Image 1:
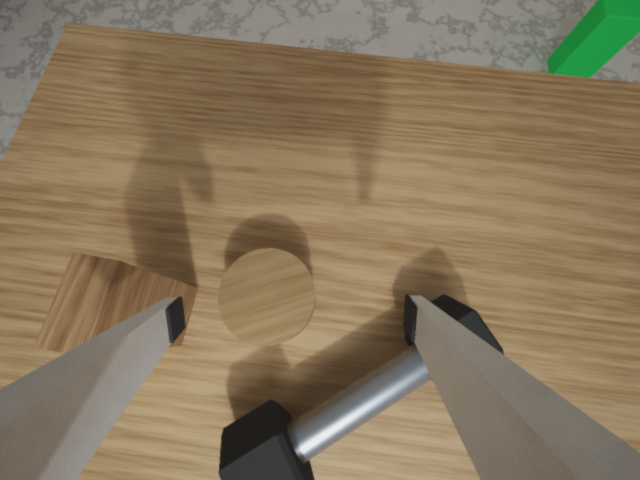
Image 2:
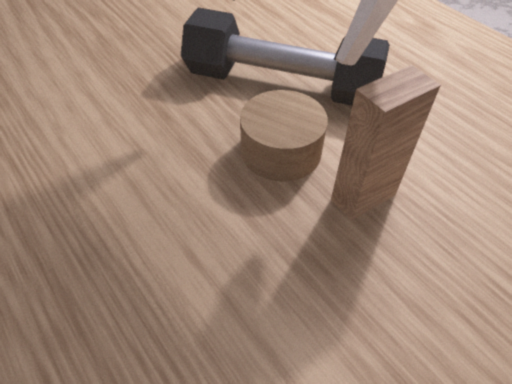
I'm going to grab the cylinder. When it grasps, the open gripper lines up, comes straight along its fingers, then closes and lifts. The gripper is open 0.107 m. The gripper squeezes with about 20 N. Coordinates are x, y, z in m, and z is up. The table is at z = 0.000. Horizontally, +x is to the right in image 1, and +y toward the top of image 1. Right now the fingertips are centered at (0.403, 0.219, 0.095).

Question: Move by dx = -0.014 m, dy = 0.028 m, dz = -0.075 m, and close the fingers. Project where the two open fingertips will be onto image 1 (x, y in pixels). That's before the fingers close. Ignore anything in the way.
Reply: (212, 279) and (355, 278)

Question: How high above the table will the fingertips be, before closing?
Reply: 0.019 m

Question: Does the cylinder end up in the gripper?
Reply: Yes
